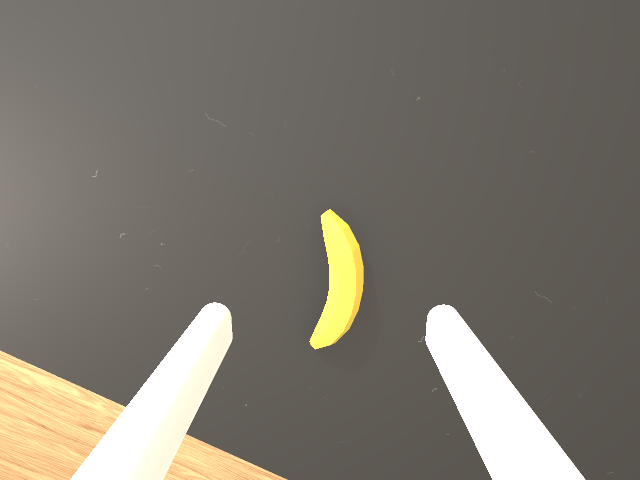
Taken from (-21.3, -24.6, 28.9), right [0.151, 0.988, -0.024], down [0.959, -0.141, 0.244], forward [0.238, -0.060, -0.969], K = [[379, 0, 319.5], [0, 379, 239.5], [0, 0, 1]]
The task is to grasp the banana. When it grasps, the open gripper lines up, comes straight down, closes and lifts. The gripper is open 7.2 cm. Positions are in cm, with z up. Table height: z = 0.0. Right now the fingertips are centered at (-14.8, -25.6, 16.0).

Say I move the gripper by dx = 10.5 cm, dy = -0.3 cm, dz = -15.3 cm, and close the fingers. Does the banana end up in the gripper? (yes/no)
no

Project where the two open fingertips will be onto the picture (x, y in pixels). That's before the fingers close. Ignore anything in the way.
(300, 354) and (387, 355)

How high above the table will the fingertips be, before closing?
0.7 cm
